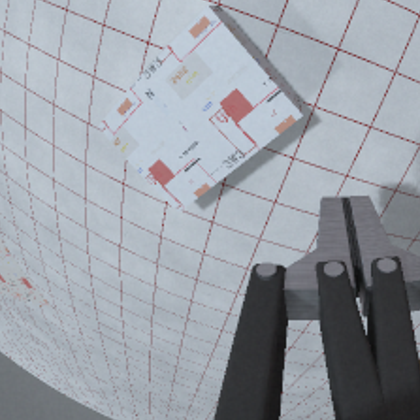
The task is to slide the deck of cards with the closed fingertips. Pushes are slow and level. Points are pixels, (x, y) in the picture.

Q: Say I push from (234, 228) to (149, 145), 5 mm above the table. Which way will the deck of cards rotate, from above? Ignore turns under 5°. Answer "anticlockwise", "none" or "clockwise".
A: clockwise
